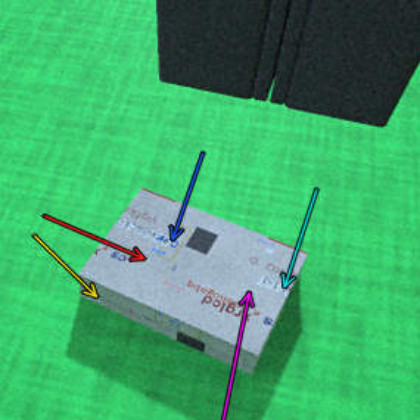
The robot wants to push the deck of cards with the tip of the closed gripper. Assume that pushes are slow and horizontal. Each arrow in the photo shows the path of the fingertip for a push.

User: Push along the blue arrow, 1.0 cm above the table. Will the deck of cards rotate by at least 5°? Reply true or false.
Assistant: true
